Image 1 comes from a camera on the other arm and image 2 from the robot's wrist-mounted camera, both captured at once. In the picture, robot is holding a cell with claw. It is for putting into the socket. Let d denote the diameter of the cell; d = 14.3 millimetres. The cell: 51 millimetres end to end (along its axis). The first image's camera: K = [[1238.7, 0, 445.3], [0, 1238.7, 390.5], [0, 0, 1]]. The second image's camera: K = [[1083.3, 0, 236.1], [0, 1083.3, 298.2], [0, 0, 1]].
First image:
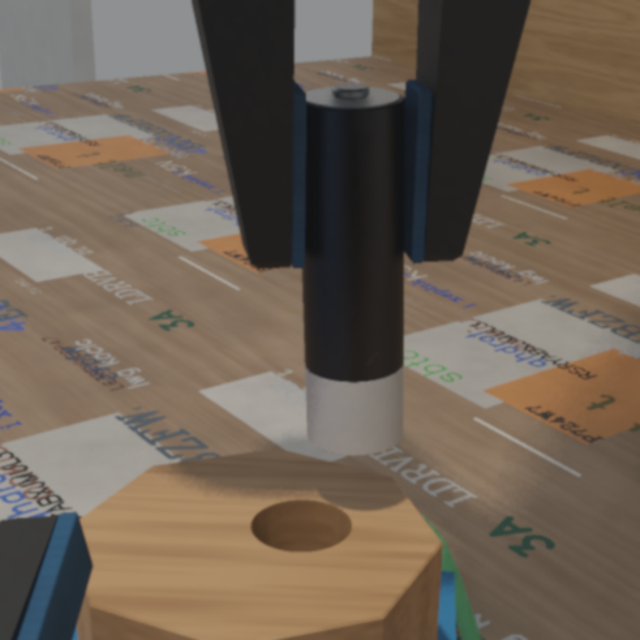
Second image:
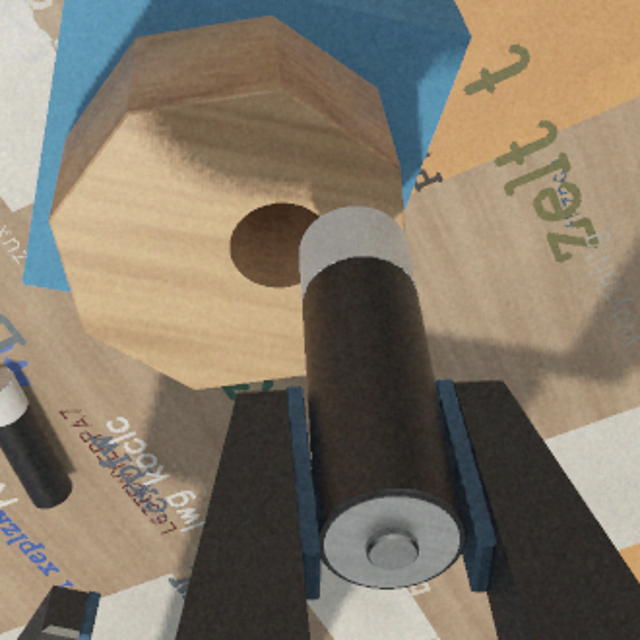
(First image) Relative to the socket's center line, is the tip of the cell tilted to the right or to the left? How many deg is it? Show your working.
Tip at x=355, y=435
50 mm back along its center line: x=350, y=96
If it were straight, that would be at x=364, y=96
The difference has a component of 14.4 px to the left
At about 7.63 px/mm, that's 14.4 / 7.63 = 1.9 mm
Its tail end leans asin(1.9 / 50) = 2° that way, so its tip points to the right
=> Right, 2°
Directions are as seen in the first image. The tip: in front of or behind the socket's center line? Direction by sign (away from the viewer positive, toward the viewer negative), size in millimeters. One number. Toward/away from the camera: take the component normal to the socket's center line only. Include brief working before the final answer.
The first image: tip at x=355, y=435, socket at x=301, y=525
The second image: tip at x=353, y=250, socket at x=280, y=246
Let g be the gap along the axis, d the offset away from the first image's camera, and s the offset to the right in the first image
s ≈ 7.6 mm
In the first image it looks 13.3 mm out along the axis: 0.86 g + 0.52 d - 0.01 s = 13.3
In the second image it looks 1.5 mm out along the axis: 0.56 g - 0.8 d + 0.22 s = 1.5
Solving: g = 10.8 mm, d = 7.8 mm
=> 7.8
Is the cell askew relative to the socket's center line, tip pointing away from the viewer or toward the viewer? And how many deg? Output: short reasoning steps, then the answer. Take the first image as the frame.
Tip at x=355, y=435
50 mm back along its center line: x=350, y=96
If it were straight, that would be at x=364, y=96
The difference has a component of 0.0 px toward the viewer
At about 1.58 px/mm, that's 0.0 / 1.58 = 0.0 mm
Its tail end leans asin(0.0 / 50) = 0° that way
=> 0°
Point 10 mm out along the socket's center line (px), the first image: x=302, y=464
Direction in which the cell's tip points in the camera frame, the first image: [-0.02, 0.91, 0.42]
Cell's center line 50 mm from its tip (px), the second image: x=391, y=544
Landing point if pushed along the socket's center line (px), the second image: x=344, y=207
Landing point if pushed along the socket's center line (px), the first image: x=353, y=498
